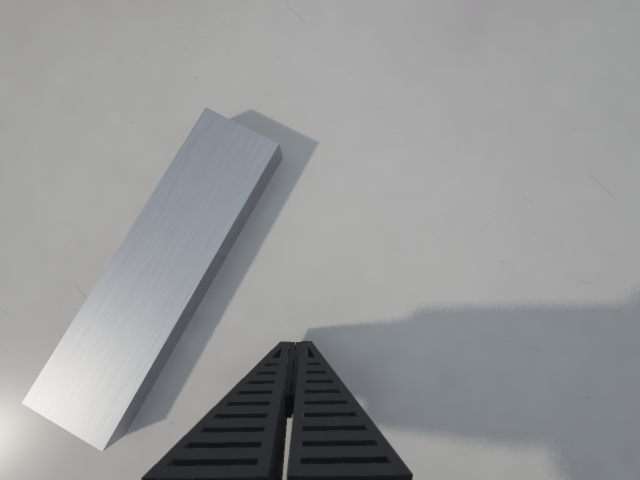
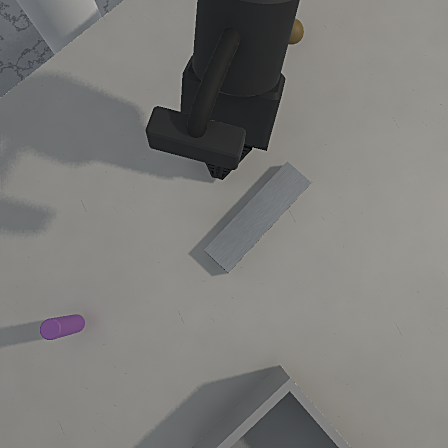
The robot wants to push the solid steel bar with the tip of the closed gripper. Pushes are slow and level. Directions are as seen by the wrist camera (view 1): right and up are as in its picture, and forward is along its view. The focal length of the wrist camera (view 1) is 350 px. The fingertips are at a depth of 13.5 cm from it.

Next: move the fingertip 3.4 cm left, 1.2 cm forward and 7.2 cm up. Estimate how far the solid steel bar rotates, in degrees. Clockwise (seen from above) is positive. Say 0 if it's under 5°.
-20

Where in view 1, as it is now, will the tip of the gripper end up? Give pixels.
(217, 171)

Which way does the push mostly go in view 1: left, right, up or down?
up

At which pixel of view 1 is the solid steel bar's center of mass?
(166, 267)

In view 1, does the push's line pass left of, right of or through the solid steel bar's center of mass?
Right of it
